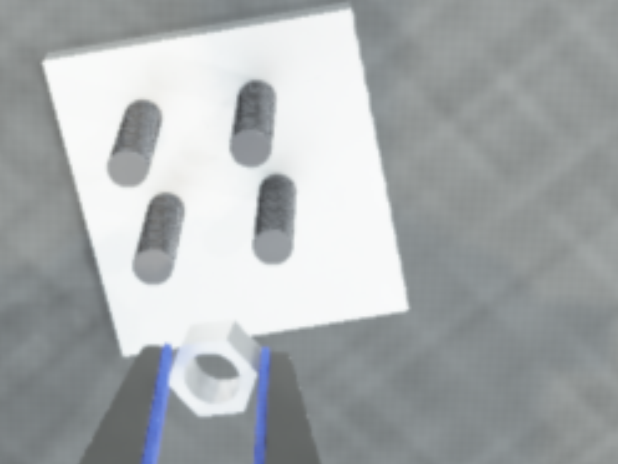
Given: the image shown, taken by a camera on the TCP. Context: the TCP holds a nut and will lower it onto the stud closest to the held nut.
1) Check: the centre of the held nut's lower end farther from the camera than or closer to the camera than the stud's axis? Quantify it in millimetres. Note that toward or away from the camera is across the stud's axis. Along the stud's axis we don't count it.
0 mm

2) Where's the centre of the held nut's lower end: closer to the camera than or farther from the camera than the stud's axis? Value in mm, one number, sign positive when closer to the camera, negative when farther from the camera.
0

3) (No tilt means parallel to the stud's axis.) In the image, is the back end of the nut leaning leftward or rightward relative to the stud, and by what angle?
Leftward, 9°

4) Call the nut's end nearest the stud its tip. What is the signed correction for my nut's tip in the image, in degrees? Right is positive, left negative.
-9°

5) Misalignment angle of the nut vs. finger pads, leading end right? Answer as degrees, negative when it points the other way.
+10

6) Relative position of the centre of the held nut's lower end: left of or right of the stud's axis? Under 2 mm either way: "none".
Left
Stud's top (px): [272, 248]
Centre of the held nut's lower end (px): [222, 355]
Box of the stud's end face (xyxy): [251, 230, 293, 266]
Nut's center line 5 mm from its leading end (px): [212, 378]
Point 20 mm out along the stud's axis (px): [265, 331]
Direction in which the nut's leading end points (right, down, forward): [0.12, -0.28, 0.95]
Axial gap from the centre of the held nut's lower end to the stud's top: 26 mm
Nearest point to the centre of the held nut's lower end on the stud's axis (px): [263, 359]
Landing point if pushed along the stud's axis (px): [236, 245]
